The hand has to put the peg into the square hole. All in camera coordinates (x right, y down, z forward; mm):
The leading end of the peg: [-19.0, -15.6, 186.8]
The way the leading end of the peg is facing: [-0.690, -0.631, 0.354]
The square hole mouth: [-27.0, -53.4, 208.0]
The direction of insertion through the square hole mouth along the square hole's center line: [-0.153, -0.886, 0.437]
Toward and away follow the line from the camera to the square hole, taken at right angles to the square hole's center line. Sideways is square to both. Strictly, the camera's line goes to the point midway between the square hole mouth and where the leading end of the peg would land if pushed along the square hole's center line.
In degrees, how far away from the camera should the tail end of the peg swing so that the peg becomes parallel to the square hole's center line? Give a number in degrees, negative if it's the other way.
4
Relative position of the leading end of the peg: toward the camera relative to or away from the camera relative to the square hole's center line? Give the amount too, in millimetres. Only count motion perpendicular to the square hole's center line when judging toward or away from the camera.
2 mm toward
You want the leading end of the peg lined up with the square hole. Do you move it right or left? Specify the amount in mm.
1 mm left
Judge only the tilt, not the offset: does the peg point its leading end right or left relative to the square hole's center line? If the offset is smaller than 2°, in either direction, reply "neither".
left
